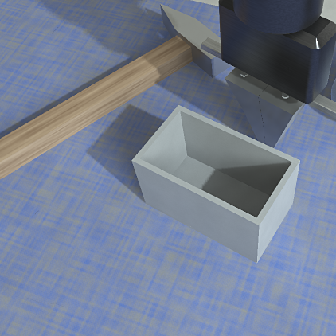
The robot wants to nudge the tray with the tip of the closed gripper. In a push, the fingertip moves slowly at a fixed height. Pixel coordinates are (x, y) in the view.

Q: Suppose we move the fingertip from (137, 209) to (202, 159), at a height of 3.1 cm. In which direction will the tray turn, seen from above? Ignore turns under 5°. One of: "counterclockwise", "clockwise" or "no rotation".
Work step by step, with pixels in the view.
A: In the view, it goes mostly right.
The center of mass is at (217, 186).
The push's line passes above the center of mass.
Pushing right, above the center of mass, turns it clockwise.
Answer: clockwise
